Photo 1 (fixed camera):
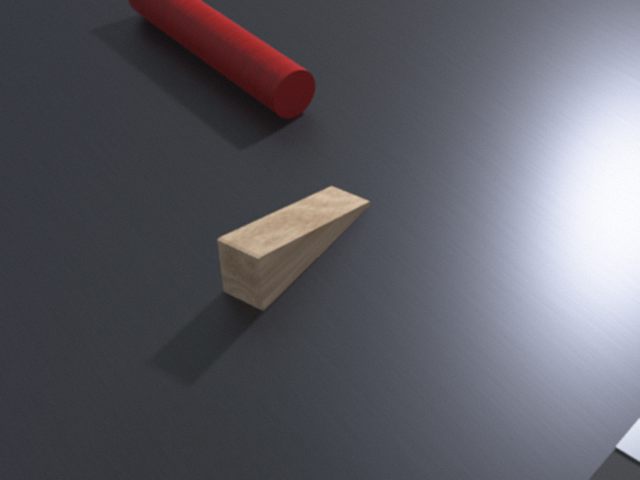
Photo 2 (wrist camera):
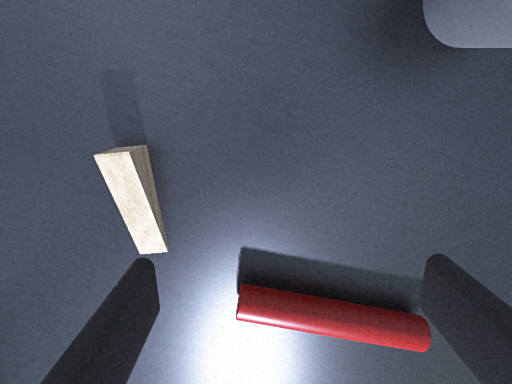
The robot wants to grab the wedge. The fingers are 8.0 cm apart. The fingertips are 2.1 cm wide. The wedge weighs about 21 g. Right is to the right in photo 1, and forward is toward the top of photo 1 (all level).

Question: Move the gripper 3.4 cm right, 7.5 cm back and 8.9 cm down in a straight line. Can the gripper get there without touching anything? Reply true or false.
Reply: true
